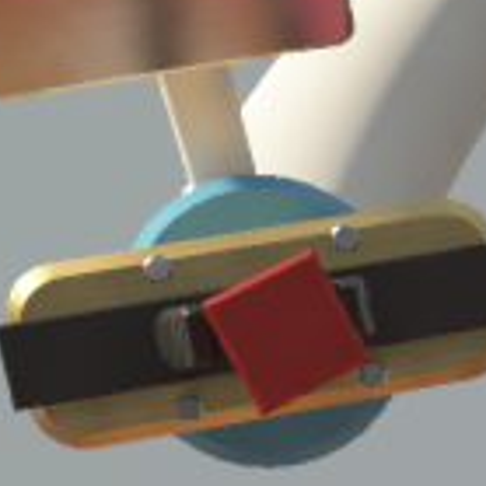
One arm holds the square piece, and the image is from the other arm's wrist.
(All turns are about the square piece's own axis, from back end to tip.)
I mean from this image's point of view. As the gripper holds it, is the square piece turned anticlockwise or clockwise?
Anticlockwise

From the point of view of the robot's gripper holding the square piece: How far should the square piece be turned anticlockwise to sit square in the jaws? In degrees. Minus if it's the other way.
17

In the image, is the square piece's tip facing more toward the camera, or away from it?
Toward
